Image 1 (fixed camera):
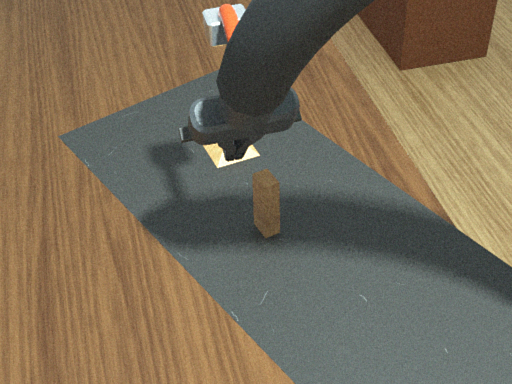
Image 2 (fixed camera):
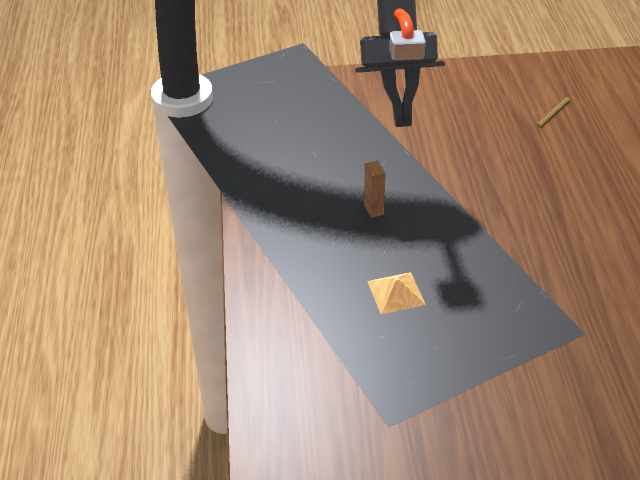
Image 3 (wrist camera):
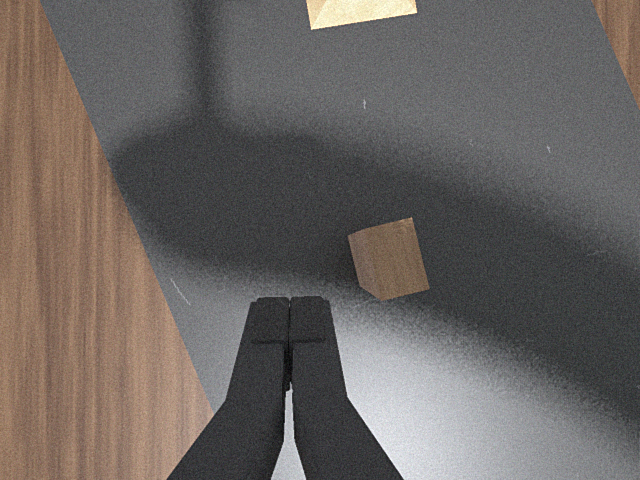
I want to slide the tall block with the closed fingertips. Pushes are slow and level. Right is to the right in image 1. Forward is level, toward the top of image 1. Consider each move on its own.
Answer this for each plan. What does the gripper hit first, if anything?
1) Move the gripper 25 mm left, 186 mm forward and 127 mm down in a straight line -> The pyramid
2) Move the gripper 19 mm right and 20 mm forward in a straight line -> Nothing
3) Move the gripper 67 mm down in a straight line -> Nothing
